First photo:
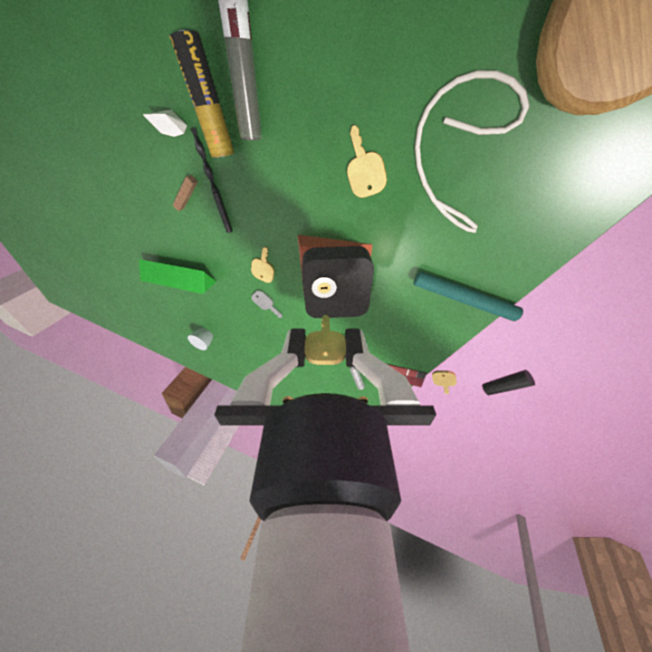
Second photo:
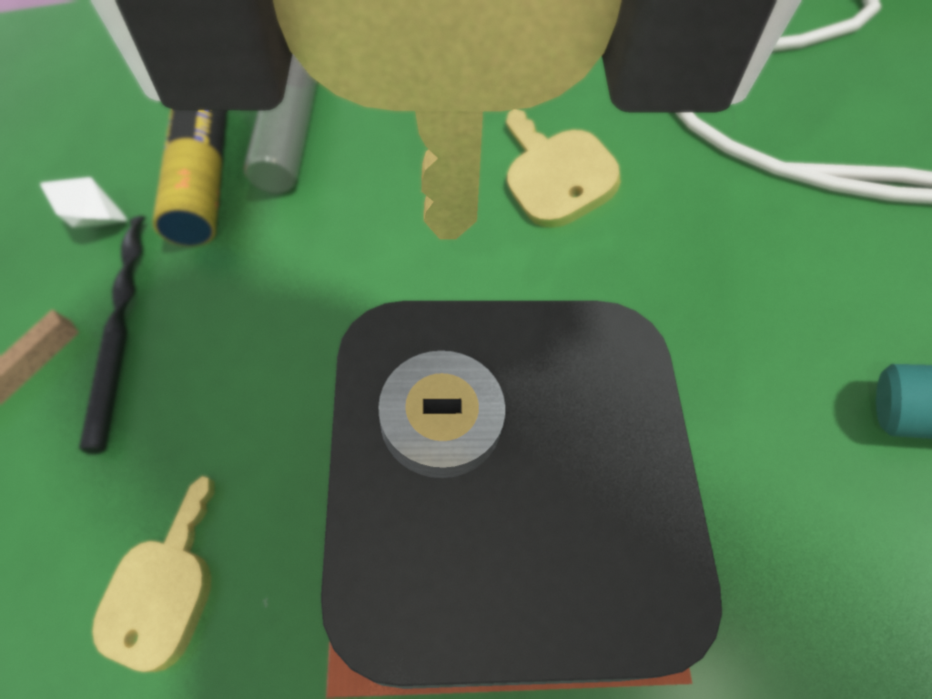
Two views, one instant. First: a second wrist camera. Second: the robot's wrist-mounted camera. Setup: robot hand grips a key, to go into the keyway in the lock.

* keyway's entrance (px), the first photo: (324, 288)
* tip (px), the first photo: (325, 316)
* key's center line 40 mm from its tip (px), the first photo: (325, 356)
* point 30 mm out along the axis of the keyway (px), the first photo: (325, 310)
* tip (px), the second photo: (447, 230)
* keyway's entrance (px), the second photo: (442, 406)
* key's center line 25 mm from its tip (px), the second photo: (447, 25)
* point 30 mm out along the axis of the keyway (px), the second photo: (448, 312)
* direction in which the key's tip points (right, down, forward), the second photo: [-0.01, 0.52, 0.86]
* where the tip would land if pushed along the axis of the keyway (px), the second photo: (439, 385)
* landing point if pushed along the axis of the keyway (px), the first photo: (323, 284)
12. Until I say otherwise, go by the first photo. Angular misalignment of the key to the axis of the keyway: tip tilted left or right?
right
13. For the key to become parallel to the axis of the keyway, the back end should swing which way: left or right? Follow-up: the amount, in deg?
right, 2.0°
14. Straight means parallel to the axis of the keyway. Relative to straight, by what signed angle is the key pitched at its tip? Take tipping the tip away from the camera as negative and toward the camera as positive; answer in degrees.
-2.3°
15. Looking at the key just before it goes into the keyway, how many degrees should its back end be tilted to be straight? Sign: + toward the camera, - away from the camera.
-2.3°
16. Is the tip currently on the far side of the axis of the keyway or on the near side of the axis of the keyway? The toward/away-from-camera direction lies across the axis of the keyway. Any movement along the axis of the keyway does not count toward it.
near side
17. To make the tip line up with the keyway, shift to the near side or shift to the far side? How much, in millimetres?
far side, 4.0 mm
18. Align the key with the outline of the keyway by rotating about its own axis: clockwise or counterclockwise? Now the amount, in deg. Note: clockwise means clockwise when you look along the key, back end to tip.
counterclockwise, 1.3°
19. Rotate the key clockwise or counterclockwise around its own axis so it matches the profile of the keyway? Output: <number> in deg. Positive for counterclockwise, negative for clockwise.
1.3
